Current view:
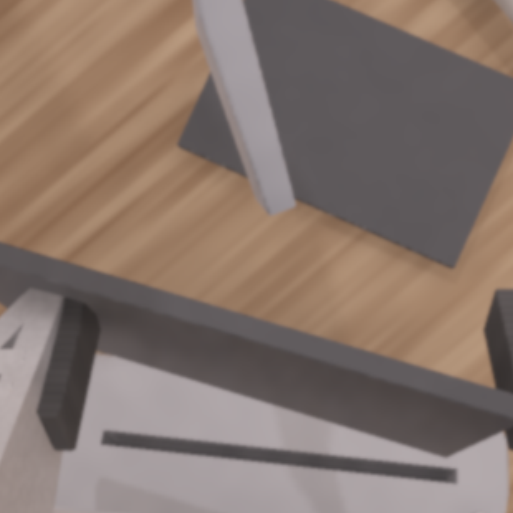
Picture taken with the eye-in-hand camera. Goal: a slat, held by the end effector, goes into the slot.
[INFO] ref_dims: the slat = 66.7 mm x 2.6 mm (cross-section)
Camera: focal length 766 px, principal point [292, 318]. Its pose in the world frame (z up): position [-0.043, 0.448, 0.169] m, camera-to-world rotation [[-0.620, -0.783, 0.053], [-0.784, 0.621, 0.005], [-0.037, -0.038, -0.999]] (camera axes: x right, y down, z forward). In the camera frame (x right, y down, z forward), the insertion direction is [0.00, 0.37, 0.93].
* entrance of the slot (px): [278, 456]
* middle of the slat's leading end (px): [242, 387]
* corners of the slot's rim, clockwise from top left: [103, 429], [457, 468], [457, 484], [100, 444]
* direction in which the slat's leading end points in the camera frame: [0.02, 0.26, 0.97]
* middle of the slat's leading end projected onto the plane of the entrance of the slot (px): [250, 427]
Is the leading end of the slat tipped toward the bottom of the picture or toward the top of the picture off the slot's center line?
up
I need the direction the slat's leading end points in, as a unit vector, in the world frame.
[-0.16, 0.15, -0.98]
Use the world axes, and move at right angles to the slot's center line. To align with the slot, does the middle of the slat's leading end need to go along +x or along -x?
-x
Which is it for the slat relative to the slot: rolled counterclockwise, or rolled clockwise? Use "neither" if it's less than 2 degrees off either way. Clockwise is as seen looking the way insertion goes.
clockwise
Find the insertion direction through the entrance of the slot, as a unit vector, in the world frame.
[-0.24, 0.24, -0.94]
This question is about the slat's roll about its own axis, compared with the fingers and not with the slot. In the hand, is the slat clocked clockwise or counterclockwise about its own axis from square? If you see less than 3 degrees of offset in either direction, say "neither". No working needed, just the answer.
clockwise
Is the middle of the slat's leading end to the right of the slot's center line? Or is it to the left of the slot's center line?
left
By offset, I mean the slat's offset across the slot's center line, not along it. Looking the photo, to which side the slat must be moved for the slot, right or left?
Right
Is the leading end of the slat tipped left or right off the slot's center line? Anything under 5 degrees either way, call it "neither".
neither
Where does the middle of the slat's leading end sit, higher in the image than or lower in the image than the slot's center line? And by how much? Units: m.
higher, 0.0056 m
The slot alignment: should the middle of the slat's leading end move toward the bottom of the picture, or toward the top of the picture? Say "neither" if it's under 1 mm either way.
down
